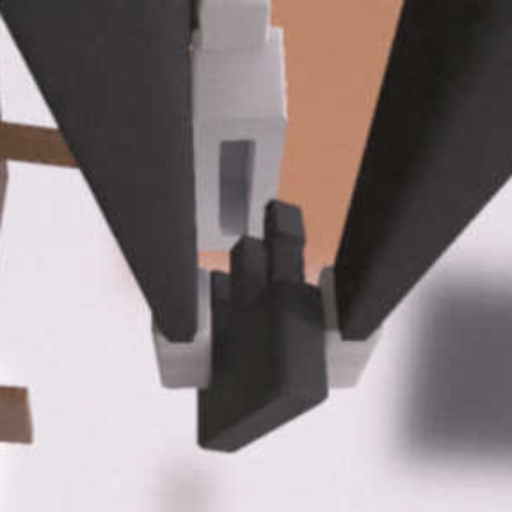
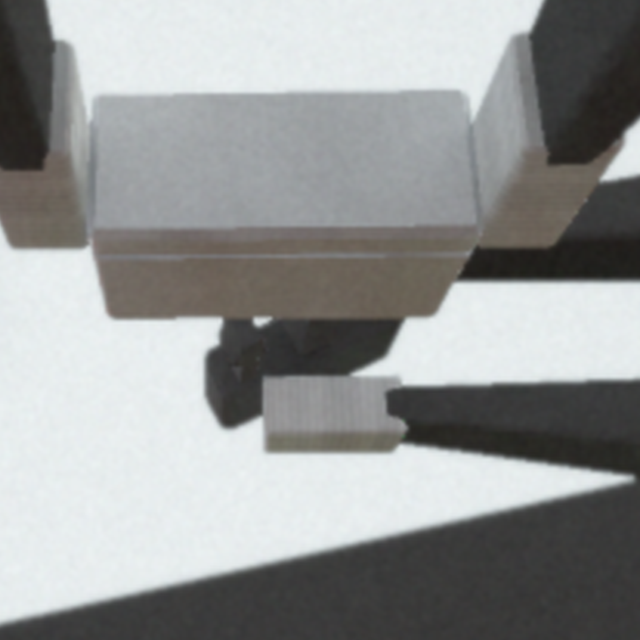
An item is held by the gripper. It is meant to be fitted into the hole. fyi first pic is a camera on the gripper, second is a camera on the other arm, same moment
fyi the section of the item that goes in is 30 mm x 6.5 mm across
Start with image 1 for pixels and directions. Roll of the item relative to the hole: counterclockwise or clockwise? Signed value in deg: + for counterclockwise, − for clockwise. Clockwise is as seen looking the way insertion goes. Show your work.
Across its leading end, its midline runs from (235, 240) to (265, 248)
Matched to the hole, that would run from (234, 244) to (267, 244)
So it's rolled about 25° clockwise
=> -25
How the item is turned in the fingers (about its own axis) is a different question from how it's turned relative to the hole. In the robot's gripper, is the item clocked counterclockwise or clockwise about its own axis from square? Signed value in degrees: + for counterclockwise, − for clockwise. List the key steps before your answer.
Across its leading end, its midline runs from (235, 240) to (265, 248)
Square in the fingers, that would run from (234, 244) to (267, 244)
So it's rolled about 25° clockwise
=> -25
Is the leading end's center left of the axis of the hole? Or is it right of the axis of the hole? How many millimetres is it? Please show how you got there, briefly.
Leading end at (250, 244), hole at (235, 193)
Gap along the axis ≈ 19.2 mm
Pushed straight in, it lands at (248, 166)
Its miss has a component of 13.9 px right
Scale that way ≈ 4.71 px/mm
Offset = 13.9 / 4.71 = 3.0 mm
=> 3.0 mm right
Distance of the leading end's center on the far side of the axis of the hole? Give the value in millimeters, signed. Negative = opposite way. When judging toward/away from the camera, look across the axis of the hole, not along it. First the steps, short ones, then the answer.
Image 1: leading end at (250, 244), hole at (235, 193)
Image 2: leading end at (317, 290), hole at (269, 251)
Let g be the gap along the axis, d the offset away from image 1's camera, and s the offset to the right in image 1
s ≈ 3.0 mm
In image 1 it looks 9.6 mm out along the axis: 0.77 g + 0.64 d - 0.01 s = 9.6
In image 2 it looks 7.7 mm across the axis (right is positive): -1.0 d - 0.09 s = 7.7
Solving: g = 19.1 mm, d = -8.0 mm
=> -8.0
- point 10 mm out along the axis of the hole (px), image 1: (235, 231)
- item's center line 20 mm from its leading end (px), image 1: (252, 335)
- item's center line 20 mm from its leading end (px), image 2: (305, 337)
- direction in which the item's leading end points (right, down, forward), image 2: [-0.04, -0.36, -0.93]
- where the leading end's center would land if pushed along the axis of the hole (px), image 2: (332, 233)
